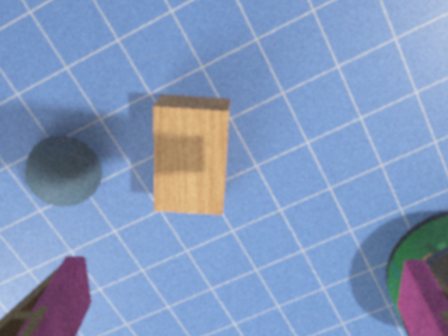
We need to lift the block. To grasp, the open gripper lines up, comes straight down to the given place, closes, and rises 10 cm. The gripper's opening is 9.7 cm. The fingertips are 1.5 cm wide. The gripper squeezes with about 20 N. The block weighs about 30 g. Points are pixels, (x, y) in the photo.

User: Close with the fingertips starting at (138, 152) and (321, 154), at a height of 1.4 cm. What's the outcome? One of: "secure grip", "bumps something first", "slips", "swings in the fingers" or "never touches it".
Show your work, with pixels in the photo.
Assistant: Way in: clear.
The fingers overlap it by 0.9 cm from their tips.
Width at the pads: 3.6 cm
Once gripped, the pads press on it head-on.
Weight: about 30 g
Center of mass: (192, 154), 0.2 cm horizontally from the middle of where it's gripped
The pads can hold that.
Answer: secure grip
